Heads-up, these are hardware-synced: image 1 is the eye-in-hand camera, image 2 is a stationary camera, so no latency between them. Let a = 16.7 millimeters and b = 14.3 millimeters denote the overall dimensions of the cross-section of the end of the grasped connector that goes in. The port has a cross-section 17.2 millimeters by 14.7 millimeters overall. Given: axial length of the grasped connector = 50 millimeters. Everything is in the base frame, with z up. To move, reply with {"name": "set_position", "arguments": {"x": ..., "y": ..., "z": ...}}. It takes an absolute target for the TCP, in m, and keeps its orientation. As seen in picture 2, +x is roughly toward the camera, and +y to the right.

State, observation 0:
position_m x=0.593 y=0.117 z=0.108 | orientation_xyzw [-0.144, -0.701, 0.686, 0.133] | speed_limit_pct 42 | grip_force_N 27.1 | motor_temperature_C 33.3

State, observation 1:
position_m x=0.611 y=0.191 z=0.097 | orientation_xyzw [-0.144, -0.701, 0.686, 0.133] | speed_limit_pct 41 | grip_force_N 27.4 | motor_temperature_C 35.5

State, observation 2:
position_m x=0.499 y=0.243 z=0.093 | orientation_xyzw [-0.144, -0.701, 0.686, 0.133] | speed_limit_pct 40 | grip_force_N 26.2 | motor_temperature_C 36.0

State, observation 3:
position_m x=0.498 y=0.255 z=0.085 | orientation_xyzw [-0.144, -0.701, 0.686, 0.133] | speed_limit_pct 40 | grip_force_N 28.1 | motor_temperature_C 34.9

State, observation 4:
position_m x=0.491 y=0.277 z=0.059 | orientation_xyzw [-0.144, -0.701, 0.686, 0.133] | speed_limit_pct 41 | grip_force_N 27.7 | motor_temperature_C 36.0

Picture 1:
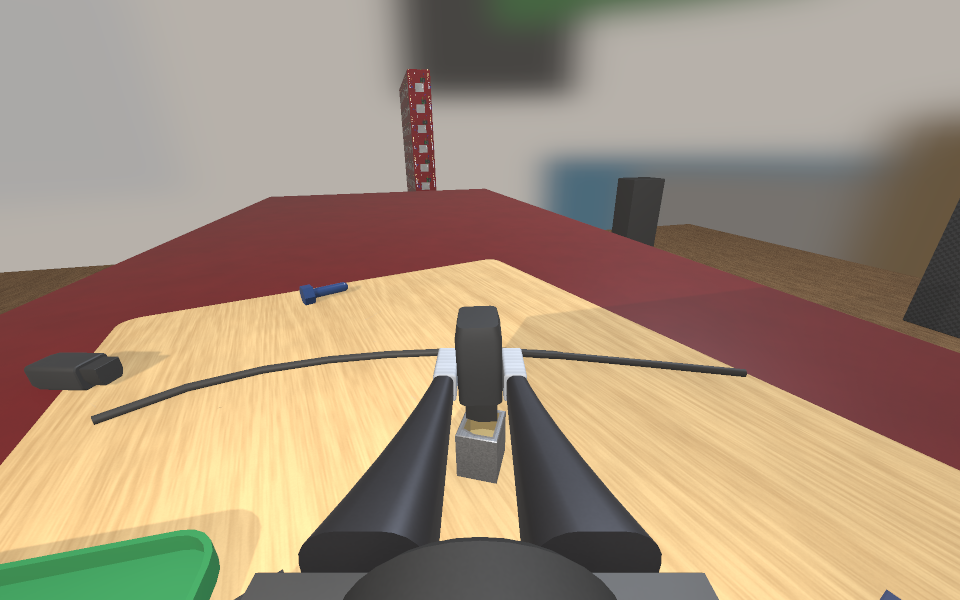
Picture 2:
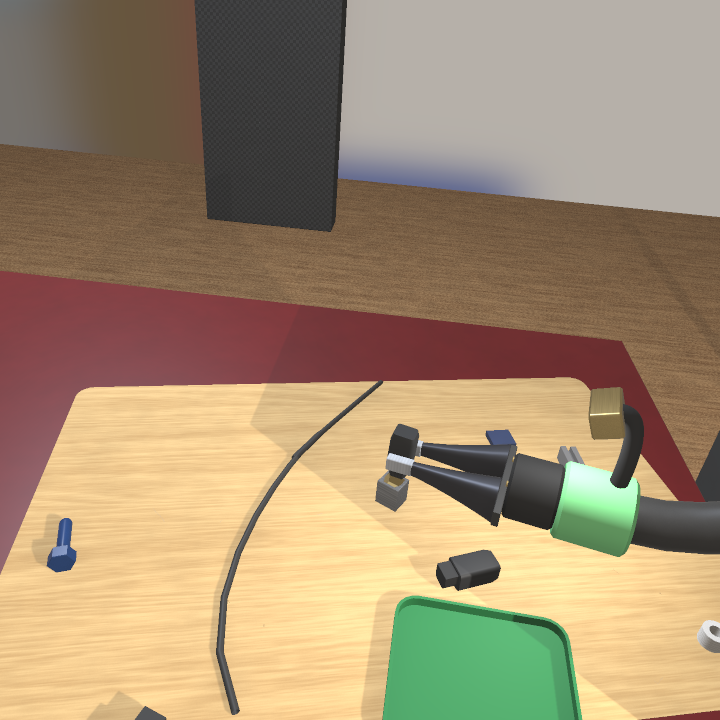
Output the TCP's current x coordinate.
0.491
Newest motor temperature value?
36.0 C
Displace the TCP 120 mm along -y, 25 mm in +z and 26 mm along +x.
{"name": "set_position", "arguments": {"x": 0.517, "y": 0.157, "z": 0.084}}
